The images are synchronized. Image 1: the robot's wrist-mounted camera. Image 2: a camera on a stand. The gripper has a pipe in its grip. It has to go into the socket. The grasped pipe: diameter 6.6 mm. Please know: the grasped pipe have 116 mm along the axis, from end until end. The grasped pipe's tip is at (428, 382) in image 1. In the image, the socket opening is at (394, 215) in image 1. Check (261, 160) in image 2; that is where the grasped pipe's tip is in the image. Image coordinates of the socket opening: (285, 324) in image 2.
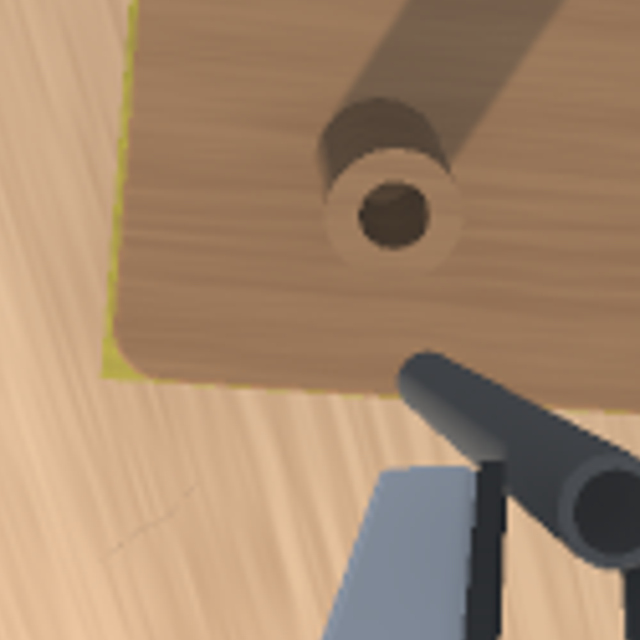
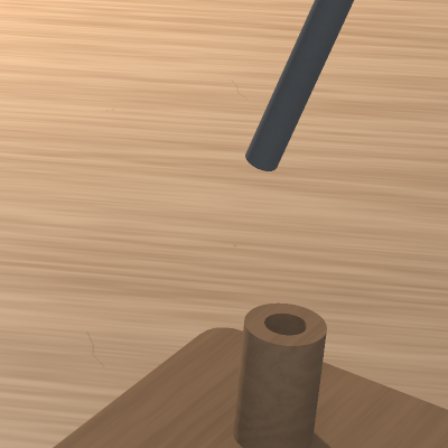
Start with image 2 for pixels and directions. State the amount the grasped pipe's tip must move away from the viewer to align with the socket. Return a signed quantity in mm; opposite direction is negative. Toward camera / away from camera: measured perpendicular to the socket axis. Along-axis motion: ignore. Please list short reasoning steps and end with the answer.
Image 2: tip at (261, 160), socket at (285, 324)
Image 1: tip at (428, 382), socket at (394, 215)
Let g be the gap along the axis, d the offset away from image 2's camera, and s the offset to the right in image 2
s ≈ -8.3 mm
In image 2 it looks 30.5 mm out along the axis: 0.86 g + 0.5 d + 0.01 s = 30.5
In image 1 it looks -1.5 mm across the axis (right is positive): -1.0 d - 0.09 s = -1.5
Solving: g = 34.3 mm, d = 2.2 mm
Final answer: -2.2
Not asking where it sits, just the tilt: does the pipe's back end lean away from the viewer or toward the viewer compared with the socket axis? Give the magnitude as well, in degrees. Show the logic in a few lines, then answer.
If it were straight, the pipe would be seen about 64° from end-on
It's seen about 59° from end-on
Its back end leans 64 - 59 = 5° toward the viewer, so its tip points away from the viewer
Final answer: toward, 5°
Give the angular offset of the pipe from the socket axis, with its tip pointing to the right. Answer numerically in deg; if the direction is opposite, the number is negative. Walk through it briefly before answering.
Tip at (261, 160)
30 mm back along its center line: (319, 33)
If it were straight, that would be at (276, 16)
The difference has a component of 44.2 px to the right
At about 5.41 px/mm, that's 44.2 / 5.41 = 8.2 mm
Its back end leans asin(8.2 / 30) = 16° that way, so its tip points to the left
Final answer: -16
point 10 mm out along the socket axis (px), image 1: (401, 240)
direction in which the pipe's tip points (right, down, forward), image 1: [-0.14, 0.00, 0.99]
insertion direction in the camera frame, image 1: [-0.15, -0.29, 0.95]
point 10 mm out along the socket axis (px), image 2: (290, 280)
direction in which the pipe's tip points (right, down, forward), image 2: [-0.35, 0.79, 0.51]
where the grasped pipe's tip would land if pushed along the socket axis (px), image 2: (244, 313)
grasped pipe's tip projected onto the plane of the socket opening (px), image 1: (401, 283)
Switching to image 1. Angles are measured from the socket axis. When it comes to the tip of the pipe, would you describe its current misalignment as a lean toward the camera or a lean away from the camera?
Away
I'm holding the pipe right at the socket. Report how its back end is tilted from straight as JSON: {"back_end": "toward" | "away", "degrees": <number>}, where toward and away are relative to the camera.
{"back_end": "toward", "degrees": 16}
